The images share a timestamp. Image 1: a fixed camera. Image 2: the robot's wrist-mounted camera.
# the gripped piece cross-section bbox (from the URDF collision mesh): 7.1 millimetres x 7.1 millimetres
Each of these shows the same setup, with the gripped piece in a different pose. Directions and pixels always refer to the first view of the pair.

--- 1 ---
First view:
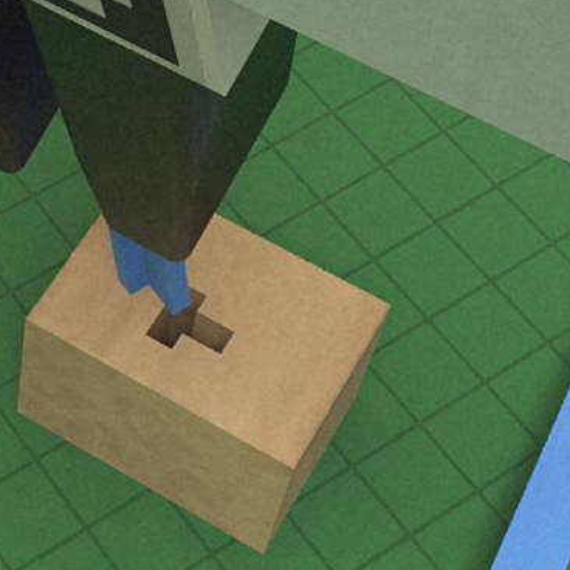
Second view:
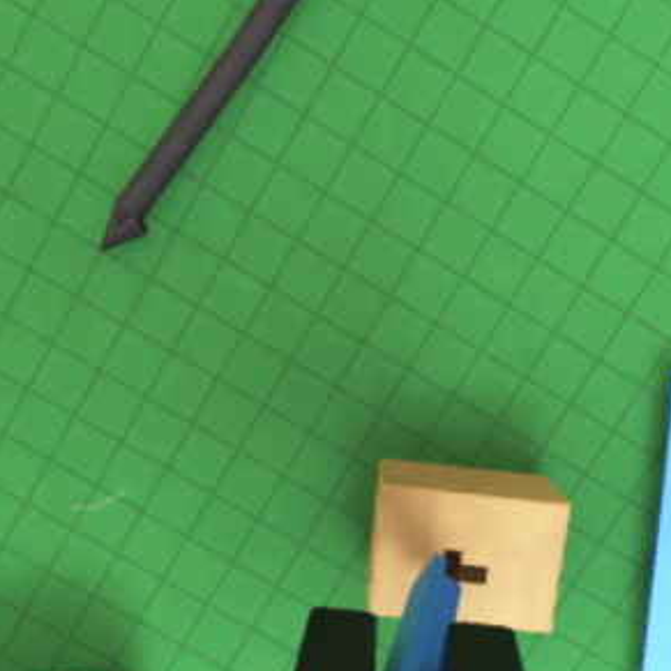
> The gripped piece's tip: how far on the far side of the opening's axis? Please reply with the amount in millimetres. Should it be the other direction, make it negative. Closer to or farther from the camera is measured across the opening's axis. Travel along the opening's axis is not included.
1.3
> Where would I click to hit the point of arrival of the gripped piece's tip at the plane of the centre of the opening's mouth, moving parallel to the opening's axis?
(159,307)

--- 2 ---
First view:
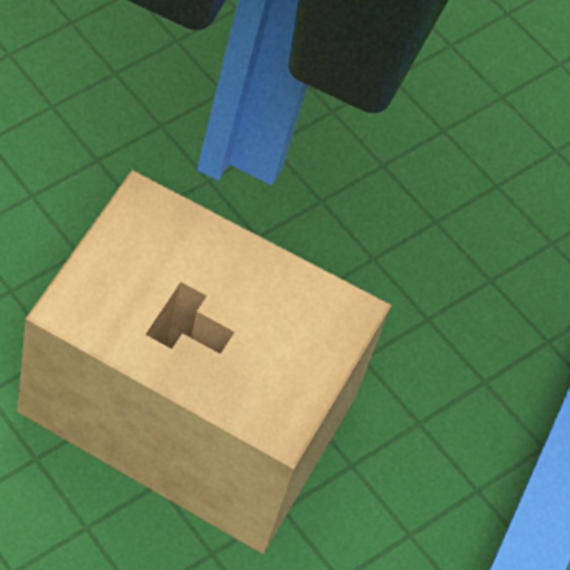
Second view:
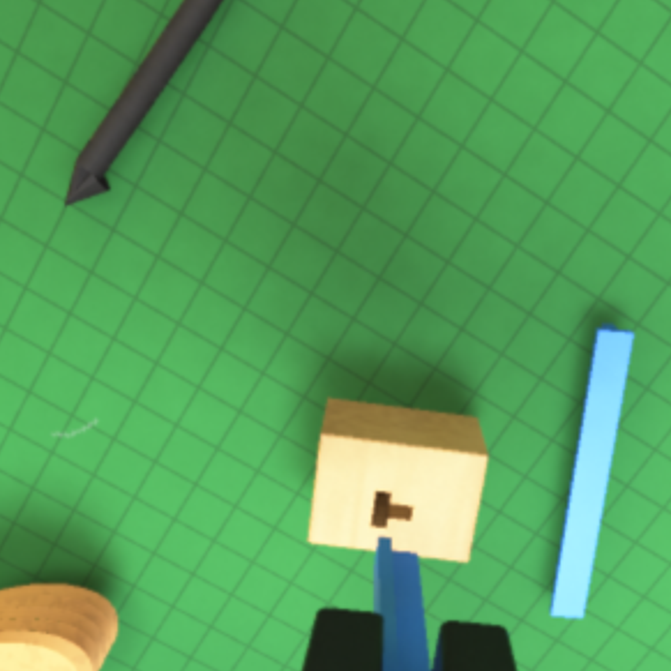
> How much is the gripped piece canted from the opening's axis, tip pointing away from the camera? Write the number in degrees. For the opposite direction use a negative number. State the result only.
0.3
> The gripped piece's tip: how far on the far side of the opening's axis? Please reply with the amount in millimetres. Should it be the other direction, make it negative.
4.1
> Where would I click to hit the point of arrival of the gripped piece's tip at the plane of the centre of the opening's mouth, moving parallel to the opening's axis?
(212,296)
